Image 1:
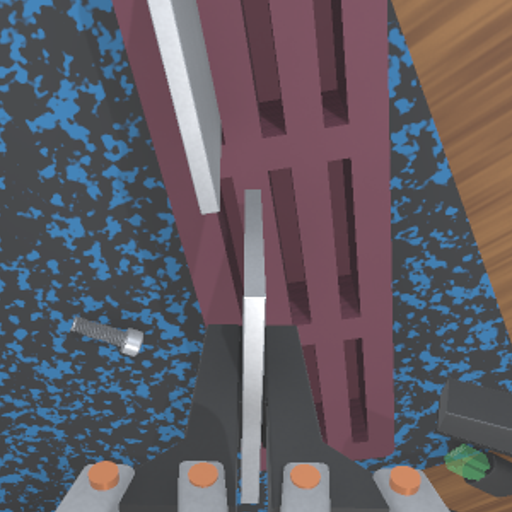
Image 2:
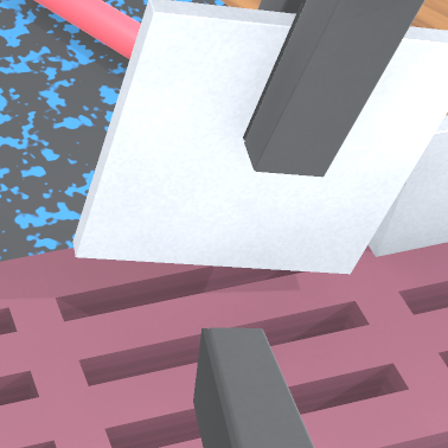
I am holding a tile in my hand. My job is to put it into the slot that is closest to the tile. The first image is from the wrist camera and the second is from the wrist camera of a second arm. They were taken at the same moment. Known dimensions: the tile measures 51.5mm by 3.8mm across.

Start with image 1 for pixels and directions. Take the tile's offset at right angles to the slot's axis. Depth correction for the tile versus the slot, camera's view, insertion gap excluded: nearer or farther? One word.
farther

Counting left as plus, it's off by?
-3.0 mm

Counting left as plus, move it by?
3.0 mm

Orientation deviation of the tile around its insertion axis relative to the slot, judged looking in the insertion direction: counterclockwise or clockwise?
clockwise

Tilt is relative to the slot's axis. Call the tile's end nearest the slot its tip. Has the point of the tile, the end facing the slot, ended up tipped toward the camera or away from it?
Away from it

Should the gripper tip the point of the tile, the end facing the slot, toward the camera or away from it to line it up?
Toward the camera

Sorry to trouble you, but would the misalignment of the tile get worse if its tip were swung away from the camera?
Yes
